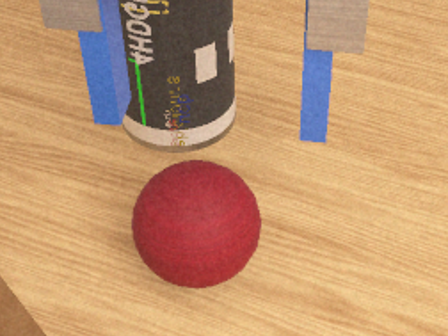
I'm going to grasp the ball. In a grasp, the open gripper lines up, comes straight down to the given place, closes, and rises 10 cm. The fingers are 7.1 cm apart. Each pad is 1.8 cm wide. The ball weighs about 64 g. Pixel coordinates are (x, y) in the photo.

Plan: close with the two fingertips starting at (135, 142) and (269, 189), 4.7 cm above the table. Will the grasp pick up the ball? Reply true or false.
false
